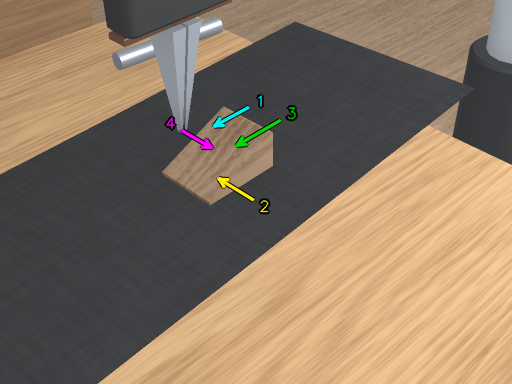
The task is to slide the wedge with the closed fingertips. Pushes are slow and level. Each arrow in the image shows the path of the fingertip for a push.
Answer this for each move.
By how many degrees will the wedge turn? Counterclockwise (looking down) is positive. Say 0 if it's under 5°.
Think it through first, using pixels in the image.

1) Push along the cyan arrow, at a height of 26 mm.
Center of mass: (226, 153)
Path: (247, 107) to (214, 125)
Looking along the push, its line passes 22 mm right of the center of mass.
Pushing on the right turns it counterclockwise.
Answer: 21
